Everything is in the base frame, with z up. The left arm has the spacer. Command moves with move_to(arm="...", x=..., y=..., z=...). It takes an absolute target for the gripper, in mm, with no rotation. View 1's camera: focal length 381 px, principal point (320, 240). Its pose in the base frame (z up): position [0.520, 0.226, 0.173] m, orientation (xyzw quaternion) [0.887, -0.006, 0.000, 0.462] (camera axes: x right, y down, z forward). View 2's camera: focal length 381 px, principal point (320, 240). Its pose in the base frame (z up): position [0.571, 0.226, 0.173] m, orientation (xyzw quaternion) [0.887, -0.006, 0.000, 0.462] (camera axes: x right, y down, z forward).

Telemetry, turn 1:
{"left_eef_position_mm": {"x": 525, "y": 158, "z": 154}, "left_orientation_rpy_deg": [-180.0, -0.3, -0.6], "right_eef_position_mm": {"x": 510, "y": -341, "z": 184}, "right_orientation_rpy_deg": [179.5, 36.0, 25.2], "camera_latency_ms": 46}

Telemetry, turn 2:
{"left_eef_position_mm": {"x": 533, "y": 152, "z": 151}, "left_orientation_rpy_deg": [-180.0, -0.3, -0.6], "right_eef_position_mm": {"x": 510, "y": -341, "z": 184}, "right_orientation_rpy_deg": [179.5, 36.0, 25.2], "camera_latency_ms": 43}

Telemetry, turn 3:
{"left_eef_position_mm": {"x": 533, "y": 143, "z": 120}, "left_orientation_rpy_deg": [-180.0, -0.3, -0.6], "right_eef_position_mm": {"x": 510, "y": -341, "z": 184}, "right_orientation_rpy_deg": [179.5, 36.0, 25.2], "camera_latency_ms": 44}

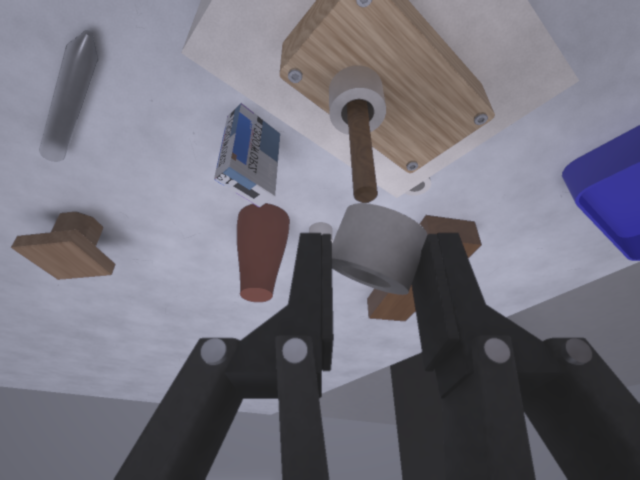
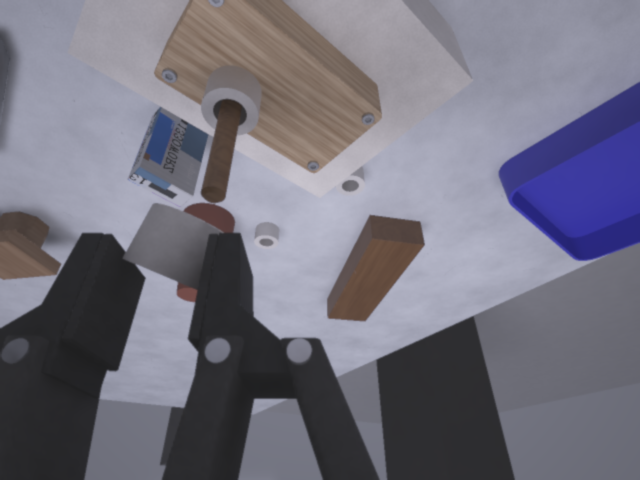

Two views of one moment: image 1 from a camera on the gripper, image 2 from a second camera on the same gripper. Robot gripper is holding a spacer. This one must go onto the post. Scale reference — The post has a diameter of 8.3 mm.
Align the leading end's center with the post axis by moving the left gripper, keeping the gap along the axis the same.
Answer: move_to(arm="left", x=531, y=128, z=120)

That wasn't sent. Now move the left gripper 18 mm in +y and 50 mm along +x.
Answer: move_to(arm="left", x=583, y=161, z=120)
